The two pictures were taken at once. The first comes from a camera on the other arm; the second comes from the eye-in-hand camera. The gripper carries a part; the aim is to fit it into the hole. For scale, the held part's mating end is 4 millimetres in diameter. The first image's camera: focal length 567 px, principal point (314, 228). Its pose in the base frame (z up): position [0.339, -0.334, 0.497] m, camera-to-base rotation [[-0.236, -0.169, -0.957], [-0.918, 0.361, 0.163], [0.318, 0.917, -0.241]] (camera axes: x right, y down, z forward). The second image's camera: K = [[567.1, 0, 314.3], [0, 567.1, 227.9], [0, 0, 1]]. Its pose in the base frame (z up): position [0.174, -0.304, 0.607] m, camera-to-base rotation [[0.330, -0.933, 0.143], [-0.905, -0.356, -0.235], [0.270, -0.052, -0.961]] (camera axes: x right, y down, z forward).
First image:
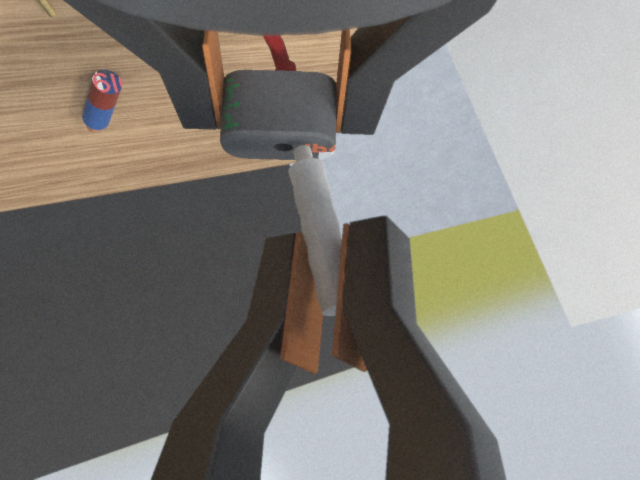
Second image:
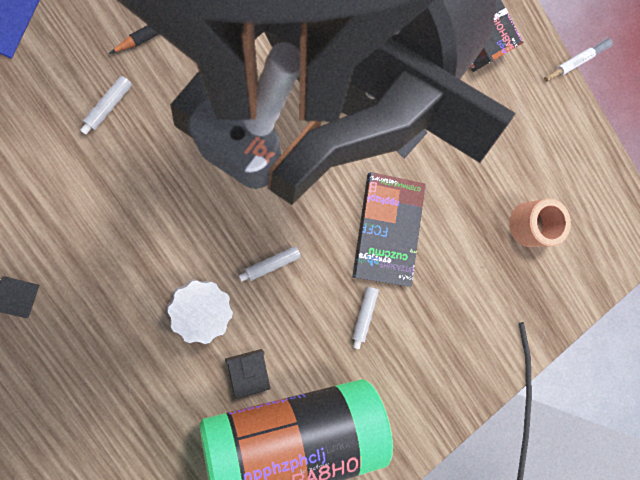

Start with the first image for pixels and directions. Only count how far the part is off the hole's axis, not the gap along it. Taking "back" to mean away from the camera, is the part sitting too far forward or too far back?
too far forward
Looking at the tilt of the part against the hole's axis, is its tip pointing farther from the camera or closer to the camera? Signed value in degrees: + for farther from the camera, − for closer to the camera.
9.5
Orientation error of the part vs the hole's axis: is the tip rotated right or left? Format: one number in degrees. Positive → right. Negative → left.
-12.7
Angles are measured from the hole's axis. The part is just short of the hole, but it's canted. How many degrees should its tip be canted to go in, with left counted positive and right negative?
-12.7°
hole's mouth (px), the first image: (283, 147)
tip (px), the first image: (301, 149)
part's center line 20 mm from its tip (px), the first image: (320, 227)
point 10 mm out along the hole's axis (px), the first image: (281, 187)
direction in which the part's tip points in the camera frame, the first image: [-0.21, -0.89, 0.40]
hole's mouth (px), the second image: (237, 133)
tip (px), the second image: (256, 129)
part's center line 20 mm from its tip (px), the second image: (269, 97)
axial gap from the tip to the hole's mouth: 2.0 mm
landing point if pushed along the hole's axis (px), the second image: (256, 132)
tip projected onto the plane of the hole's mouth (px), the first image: (302, 142)
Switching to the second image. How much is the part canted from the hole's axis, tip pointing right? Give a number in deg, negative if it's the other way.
-15.2
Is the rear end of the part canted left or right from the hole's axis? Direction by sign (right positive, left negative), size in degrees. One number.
15.2
